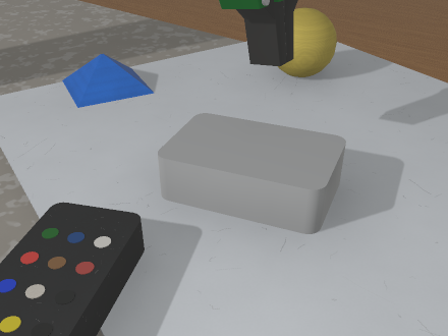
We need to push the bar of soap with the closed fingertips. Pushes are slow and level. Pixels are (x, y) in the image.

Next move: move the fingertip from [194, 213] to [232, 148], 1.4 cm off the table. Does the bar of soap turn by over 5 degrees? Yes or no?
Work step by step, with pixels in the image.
In the image, it goes mostly up.
The center of mass is at [251, 167].
The push's line passes left of the center of mass.
Pushing up, left of the center of mass, turns it clockwise.
Answer: Yes
